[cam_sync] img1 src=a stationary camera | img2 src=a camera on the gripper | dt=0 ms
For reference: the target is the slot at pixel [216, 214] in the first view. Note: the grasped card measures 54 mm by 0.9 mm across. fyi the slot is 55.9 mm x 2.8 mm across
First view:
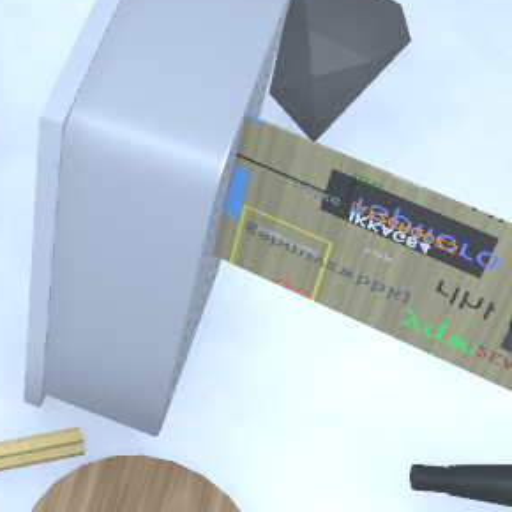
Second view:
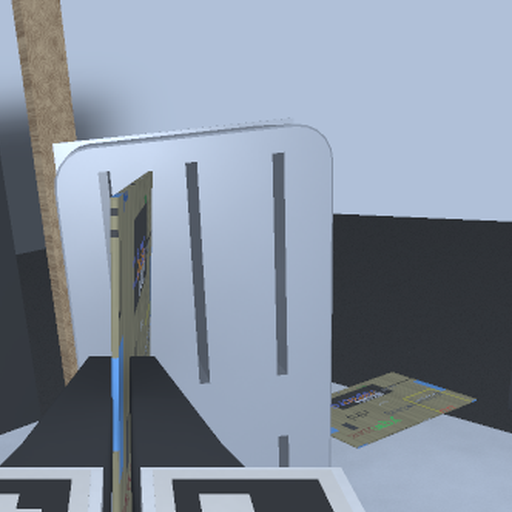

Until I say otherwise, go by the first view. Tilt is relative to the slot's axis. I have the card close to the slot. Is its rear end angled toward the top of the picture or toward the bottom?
Bottom
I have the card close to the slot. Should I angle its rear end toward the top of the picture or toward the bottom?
Top
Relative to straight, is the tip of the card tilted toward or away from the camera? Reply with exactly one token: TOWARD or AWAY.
AWAY
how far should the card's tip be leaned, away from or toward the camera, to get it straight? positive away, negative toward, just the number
-6°
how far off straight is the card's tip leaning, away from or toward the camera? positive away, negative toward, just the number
+6°
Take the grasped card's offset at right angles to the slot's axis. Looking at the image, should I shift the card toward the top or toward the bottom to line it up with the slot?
Shift it toward the bottom of the image.
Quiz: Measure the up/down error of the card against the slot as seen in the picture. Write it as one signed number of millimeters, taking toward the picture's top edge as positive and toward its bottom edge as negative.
+7.0 mm
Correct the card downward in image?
Yes
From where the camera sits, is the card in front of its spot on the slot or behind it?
behind
